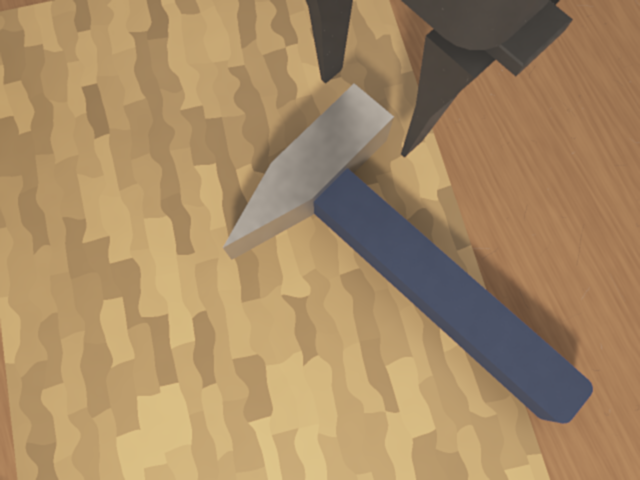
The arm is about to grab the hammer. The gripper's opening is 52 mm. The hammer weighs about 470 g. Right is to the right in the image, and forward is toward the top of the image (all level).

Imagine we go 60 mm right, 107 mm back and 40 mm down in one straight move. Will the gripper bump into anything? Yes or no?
Yes
